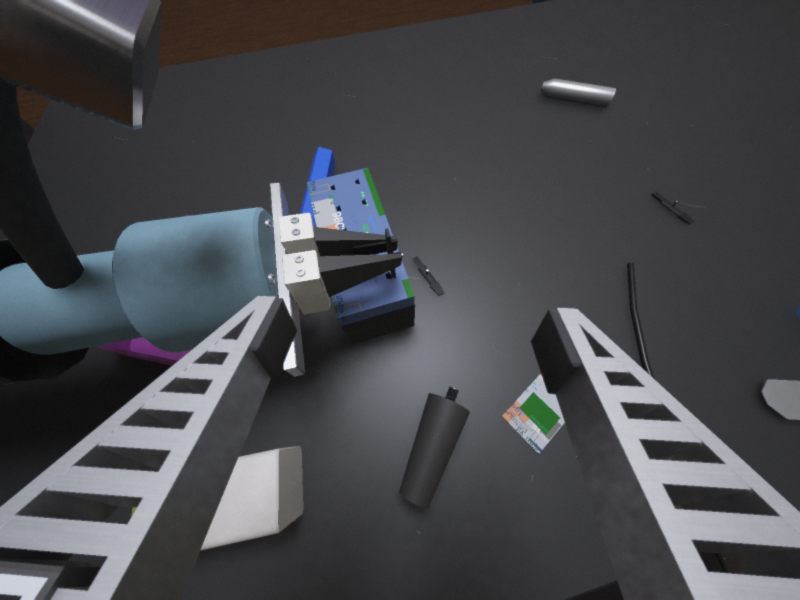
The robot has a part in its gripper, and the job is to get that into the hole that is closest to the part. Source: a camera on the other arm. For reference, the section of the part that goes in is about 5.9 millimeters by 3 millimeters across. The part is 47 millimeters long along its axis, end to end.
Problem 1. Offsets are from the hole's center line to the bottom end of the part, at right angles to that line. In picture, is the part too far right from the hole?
Yes

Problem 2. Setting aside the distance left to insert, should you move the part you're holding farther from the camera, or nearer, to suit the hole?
Farther

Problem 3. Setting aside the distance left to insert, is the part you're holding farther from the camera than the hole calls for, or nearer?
Nearer
